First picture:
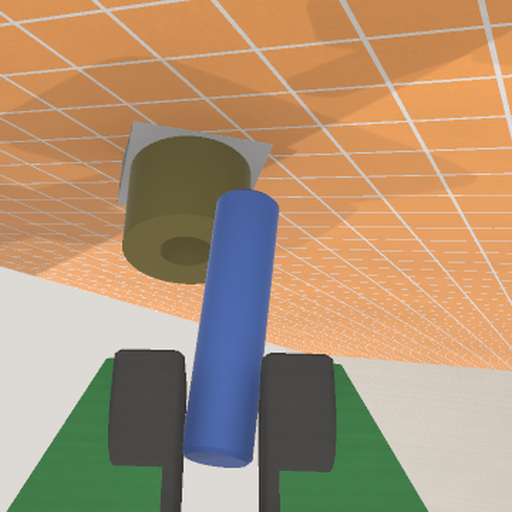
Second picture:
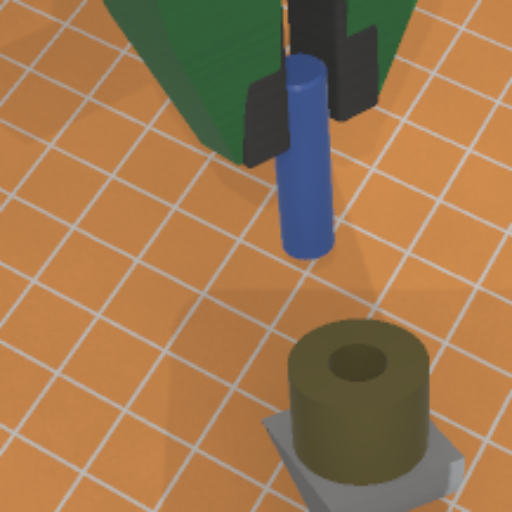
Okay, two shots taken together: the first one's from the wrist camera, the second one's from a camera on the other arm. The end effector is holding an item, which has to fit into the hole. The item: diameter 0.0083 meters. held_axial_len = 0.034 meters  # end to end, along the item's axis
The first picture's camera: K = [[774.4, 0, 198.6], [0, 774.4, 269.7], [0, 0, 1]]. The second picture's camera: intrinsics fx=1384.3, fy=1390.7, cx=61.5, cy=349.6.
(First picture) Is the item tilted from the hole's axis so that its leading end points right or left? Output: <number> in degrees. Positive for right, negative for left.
5.7
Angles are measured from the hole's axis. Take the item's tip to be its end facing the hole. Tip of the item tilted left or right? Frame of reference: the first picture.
Right
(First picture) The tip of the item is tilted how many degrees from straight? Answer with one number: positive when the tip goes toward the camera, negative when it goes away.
+6.4°
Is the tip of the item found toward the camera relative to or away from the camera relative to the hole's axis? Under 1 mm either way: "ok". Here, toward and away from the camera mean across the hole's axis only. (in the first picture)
toward
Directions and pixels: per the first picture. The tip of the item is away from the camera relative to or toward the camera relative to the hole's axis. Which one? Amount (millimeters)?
21.6 mm toward
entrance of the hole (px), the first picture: [186, 251]
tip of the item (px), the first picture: [248, 203]
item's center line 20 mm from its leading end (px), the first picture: [230, 344]
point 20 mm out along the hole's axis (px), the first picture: [180, 365]
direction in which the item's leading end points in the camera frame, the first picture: [0.14, -0.90, 0.42]
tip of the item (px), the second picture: [308, 244]
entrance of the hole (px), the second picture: [357, 362]
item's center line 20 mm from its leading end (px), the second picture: [301, 146]
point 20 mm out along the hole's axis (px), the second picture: [354, 252]
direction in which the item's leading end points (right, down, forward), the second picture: [0.18, 0.66, 0.73]
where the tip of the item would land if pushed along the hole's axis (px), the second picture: [309, 274]
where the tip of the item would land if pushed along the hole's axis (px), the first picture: [248, 168]
